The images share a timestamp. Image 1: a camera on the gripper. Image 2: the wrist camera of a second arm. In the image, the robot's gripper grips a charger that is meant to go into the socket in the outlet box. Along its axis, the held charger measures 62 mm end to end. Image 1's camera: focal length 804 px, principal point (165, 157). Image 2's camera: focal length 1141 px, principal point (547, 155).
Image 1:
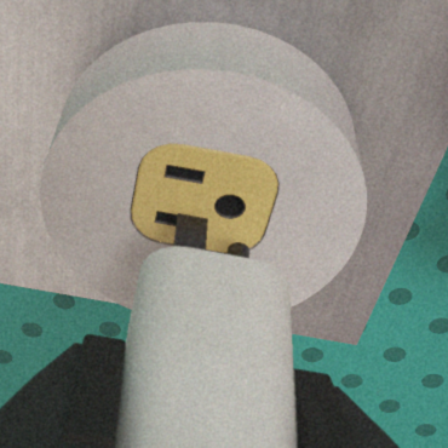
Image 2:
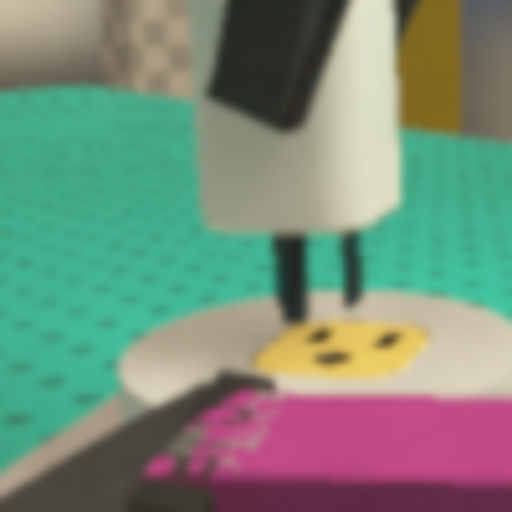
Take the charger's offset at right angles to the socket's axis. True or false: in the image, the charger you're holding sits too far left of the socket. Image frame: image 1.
False

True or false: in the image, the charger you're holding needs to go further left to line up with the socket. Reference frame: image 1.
True

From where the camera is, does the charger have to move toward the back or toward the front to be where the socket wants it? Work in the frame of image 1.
front

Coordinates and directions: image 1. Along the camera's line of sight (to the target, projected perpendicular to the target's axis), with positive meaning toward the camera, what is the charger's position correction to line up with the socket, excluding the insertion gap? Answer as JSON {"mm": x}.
{"mm": 5.5}

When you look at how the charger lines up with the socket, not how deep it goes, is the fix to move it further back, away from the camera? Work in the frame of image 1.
No

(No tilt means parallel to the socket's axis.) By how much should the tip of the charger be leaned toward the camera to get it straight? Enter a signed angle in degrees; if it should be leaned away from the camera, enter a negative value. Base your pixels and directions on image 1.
-2°

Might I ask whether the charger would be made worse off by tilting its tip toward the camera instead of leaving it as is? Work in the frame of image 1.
Yes

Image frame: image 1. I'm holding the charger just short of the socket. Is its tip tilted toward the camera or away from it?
Toward the camera.
